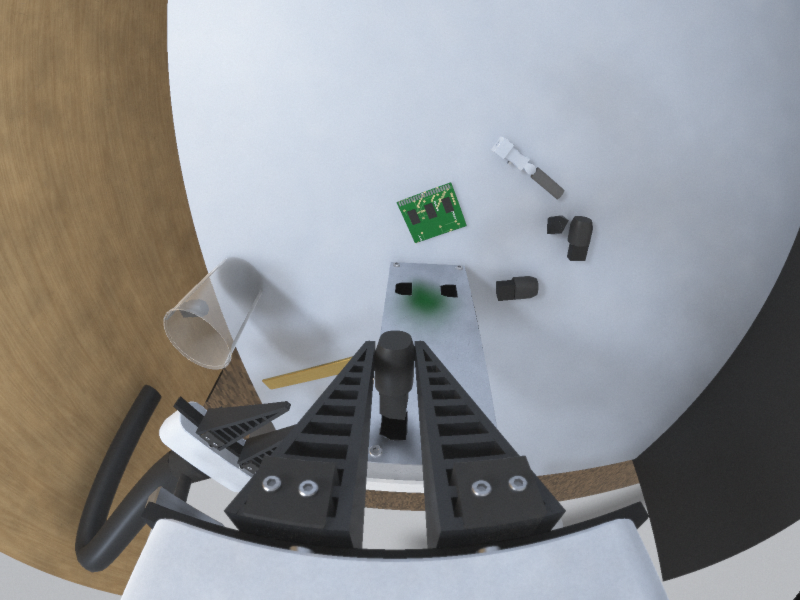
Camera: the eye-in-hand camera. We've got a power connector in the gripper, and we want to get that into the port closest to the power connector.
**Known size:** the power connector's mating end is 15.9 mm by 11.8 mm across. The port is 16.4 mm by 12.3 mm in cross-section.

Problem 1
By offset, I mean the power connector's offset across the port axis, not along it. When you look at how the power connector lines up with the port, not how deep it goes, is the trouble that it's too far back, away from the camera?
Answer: Yes

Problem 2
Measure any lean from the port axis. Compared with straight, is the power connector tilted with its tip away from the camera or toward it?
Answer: It's tilted with its tip toward the camera.

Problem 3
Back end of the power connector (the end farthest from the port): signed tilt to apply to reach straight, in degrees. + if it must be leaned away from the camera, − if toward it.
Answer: -15°

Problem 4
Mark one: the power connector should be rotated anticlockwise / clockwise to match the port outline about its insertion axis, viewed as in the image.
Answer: anticlockwise

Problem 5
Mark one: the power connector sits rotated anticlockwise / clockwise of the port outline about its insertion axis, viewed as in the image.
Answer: clockwise
